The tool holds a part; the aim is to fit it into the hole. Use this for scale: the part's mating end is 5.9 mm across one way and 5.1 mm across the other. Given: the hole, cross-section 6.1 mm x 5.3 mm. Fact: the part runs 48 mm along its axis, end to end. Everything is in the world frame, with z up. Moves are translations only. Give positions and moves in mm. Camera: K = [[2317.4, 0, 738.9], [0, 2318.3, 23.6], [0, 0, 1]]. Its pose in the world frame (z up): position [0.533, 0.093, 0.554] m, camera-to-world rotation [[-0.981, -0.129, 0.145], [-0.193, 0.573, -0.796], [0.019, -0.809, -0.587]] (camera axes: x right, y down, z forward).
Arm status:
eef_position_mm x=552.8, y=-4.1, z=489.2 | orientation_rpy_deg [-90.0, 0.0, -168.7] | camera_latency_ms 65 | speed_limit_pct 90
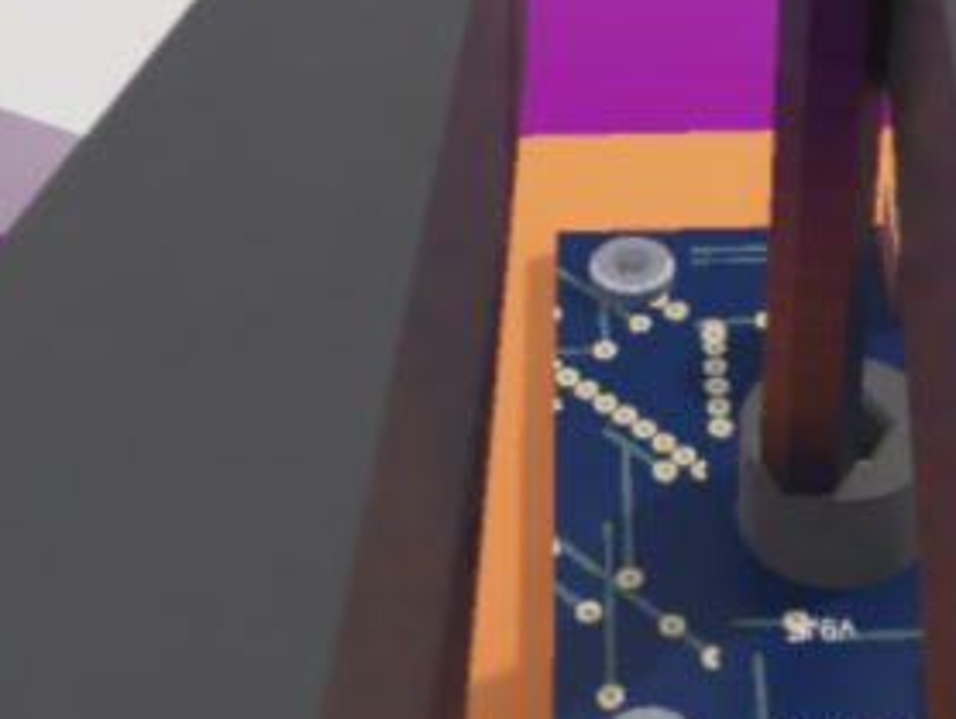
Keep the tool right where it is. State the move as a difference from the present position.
x=0.0, y=0.0, z=0.0
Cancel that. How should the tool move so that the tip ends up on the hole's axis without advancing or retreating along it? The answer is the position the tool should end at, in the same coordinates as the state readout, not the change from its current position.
x=551.6, y=-9.6, z=489.2
